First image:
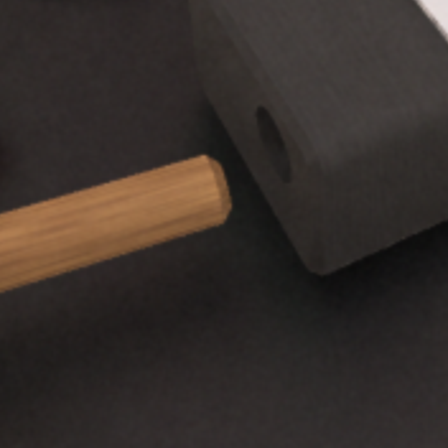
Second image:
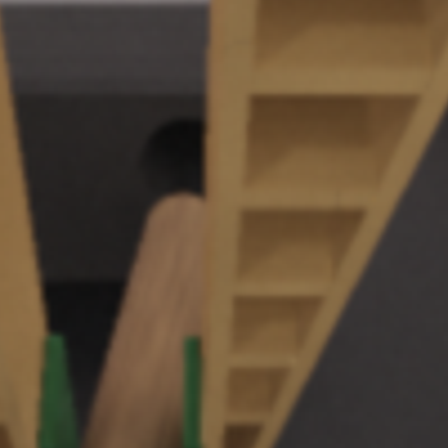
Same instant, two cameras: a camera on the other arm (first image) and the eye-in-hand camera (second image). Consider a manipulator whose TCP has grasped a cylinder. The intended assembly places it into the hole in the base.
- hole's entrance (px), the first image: [273, 144]
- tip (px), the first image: [224, 185]
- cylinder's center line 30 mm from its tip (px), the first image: [51, 237]
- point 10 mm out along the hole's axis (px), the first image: [221, 165]
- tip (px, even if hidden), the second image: [187, 225]
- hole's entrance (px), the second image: [186, 162]
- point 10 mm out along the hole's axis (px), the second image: [187, 193]
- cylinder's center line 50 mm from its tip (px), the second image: [138, 428]
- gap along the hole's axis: 9.8 mm
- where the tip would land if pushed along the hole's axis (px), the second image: [187, 195]
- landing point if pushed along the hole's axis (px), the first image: [274, 165]
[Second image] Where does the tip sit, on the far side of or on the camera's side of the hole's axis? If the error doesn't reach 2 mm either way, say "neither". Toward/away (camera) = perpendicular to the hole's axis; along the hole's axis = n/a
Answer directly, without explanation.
far side
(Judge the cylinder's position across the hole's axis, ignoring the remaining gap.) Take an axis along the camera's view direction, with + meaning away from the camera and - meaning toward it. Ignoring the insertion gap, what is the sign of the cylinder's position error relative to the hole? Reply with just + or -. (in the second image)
+
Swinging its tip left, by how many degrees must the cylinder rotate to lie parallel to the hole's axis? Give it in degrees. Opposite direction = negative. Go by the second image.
7.4
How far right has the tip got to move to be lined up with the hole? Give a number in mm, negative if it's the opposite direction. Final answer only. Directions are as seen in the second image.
0.0
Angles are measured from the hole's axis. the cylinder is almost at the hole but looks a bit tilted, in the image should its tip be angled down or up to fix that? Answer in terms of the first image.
its tip should be angled up.
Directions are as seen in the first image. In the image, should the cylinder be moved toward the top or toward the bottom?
Top
